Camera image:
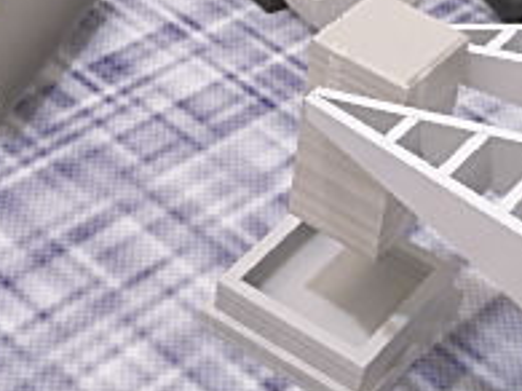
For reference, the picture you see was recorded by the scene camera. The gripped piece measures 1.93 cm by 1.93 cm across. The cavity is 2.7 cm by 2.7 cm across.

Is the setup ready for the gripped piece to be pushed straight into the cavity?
No. Shift the gripped piece 4 mm closer to the camera. Then push it straight in.

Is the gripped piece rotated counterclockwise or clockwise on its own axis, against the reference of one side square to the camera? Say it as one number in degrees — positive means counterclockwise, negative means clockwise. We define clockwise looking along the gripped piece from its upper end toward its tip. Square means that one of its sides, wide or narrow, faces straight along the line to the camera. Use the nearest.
-28
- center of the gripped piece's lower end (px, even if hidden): (359, 213)
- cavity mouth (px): (338, 273)
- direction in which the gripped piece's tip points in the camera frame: [-0.11, 0.72, 0.68]
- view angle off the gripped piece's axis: 47°
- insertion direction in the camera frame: [-0.11, 0.72, 0.68]

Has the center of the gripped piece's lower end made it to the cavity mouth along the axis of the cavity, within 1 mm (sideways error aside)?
no
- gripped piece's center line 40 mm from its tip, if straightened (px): (390, 42)
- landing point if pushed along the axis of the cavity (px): (351, 260)
